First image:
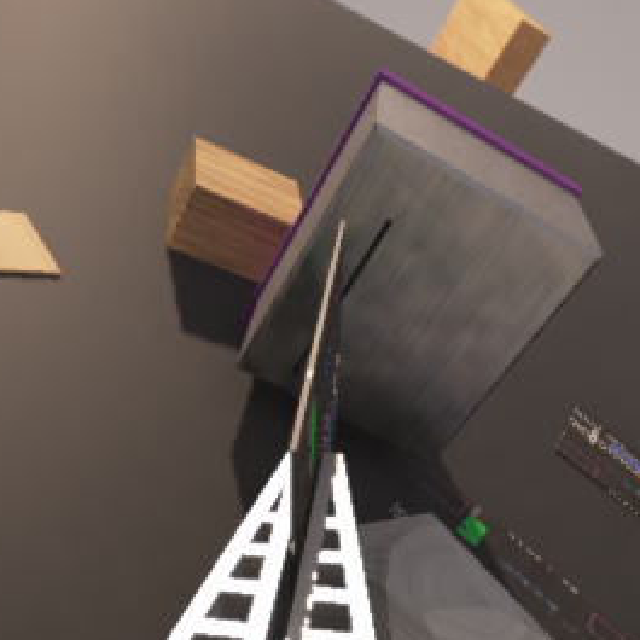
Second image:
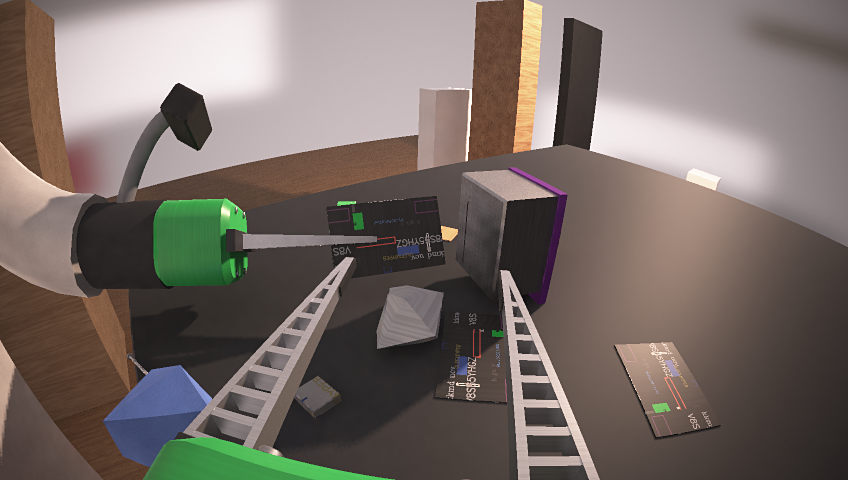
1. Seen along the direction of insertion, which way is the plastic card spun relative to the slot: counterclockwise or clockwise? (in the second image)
It's spun counterclockwise.
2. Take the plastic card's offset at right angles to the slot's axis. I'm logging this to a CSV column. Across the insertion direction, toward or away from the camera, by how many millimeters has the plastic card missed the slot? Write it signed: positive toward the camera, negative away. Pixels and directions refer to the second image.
1.8
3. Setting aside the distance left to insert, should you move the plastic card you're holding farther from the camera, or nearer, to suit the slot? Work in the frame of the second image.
Farther
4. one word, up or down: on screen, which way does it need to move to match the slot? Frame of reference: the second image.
down
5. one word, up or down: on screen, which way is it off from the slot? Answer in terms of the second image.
up
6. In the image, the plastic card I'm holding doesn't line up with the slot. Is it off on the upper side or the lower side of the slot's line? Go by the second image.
upper
